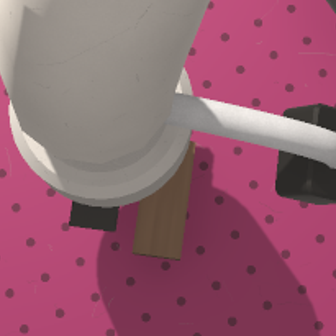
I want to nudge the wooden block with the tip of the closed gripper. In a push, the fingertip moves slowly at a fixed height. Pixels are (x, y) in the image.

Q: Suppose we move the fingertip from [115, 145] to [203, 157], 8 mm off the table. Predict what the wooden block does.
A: It slides, and turns clockwise by about 50° (seen from above).
